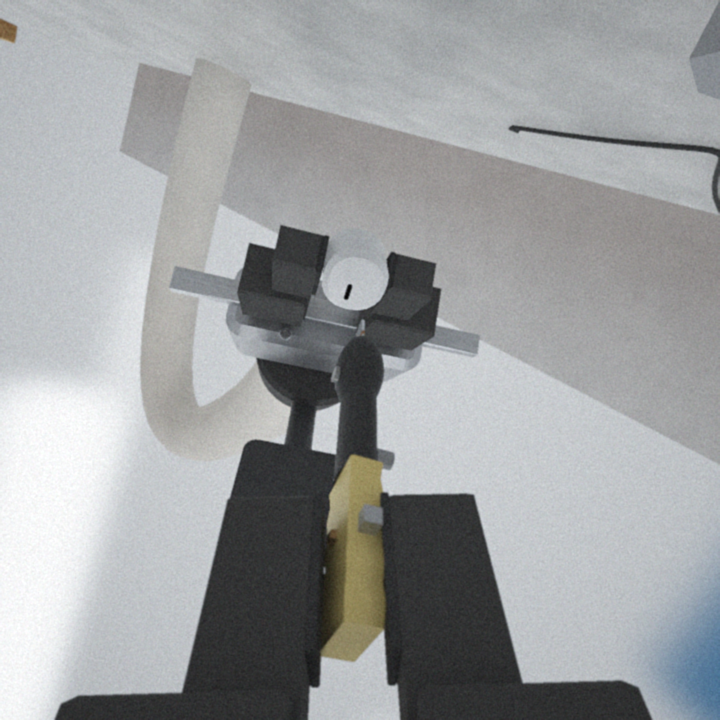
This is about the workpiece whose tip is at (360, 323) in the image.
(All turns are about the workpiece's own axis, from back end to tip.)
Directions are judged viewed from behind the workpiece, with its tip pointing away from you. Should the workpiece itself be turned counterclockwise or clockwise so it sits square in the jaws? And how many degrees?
counterclockwise, 20.2 degrees
